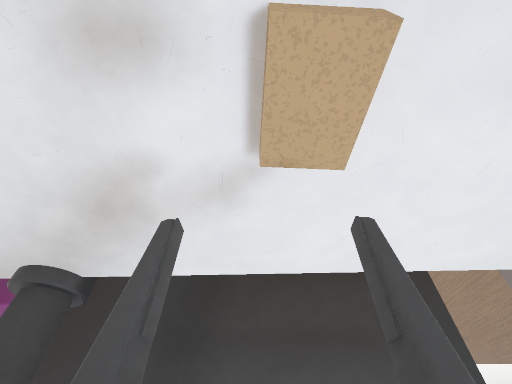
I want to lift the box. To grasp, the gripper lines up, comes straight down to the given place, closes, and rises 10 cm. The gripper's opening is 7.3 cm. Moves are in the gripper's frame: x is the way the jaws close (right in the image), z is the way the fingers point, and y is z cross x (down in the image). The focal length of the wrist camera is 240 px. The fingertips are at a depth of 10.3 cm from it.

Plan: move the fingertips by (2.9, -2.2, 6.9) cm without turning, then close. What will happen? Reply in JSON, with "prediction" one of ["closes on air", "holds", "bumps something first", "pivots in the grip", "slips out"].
{"prediction": "holds"}

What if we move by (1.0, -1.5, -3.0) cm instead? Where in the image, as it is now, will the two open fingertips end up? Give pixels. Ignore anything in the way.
(178, 273) and (431, 273)

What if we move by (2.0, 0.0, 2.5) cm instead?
(232, 184) and (380, 181)

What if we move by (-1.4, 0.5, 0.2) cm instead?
(154, 227) and (316, 225)

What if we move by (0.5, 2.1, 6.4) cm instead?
(218, 168) and (326, 166)
